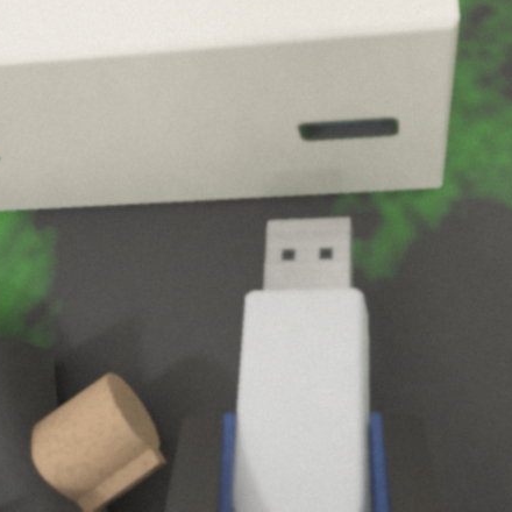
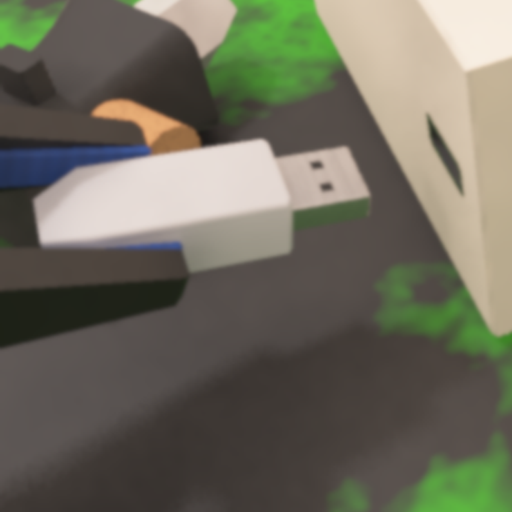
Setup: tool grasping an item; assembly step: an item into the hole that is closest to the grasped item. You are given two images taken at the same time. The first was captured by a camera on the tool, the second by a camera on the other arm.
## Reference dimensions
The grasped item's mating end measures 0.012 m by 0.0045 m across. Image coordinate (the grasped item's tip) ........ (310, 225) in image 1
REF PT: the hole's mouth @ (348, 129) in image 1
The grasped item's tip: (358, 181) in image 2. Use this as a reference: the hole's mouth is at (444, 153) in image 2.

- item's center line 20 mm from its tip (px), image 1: (306, 359)
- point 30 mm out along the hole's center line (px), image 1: (355, 341)
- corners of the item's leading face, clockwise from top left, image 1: (267, 219), (350, 216), (353, 230), (273, 233)
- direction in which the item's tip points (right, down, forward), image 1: [0.05, -0.86, 0.51]
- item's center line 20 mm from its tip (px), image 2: (224, 204)
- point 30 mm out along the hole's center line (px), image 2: (245, 220)
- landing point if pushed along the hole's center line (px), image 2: (433, 156)
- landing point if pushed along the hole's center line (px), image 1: (309, 147)

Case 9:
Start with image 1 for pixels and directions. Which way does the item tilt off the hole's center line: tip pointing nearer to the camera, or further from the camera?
further

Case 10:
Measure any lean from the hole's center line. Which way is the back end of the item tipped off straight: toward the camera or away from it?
The back end is tipped toward the camera.

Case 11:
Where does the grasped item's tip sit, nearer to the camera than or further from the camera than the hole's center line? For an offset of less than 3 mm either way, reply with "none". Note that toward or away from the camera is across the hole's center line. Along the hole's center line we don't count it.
further

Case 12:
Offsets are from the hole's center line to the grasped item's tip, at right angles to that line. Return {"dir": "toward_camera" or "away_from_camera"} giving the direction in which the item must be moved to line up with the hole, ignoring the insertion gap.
{"dir": "toward_camera"}

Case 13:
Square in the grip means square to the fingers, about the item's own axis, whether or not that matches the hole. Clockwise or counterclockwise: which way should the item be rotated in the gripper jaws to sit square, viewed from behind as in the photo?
Clockwise

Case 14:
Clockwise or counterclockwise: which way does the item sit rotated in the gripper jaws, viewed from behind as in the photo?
Counterclockwise

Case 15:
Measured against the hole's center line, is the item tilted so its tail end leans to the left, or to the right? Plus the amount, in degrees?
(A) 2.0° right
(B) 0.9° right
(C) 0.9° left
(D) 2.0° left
D

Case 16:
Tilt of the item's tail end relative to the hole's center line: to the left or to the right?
left
